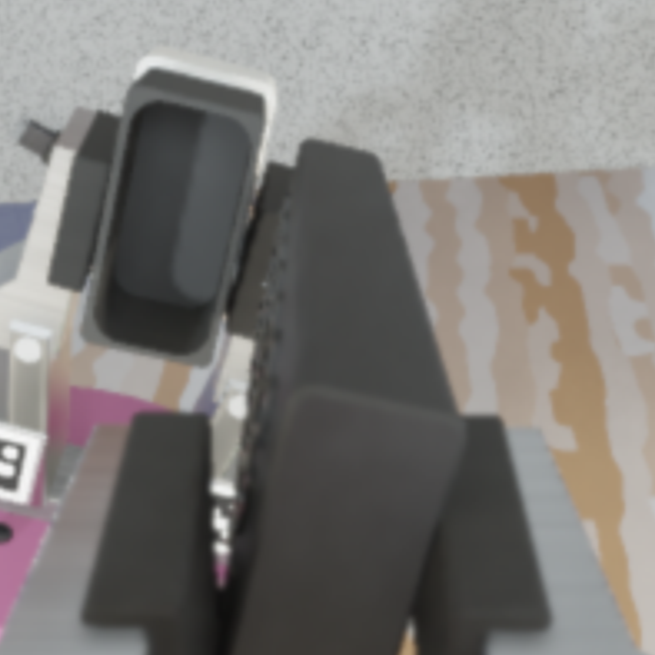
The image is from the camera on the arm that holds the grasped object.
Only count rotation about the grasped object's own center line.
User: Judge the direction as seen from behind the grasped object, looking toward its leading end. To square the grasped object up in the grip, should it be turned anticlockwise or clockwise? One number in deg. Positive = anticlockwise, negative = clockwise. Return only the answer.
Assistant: 13
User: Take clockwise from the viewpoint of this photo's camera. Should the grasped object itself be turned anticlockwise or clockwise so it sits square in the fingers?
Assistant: Anticlockwise
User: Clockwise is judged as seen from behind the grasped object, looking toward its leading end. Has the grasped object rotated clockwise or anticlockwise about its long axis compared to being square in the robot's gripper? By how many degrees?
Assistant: 13 deg clockwise
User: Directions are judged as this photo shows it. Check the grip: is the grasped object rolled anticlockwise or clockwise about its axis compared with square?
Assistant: Clockwise
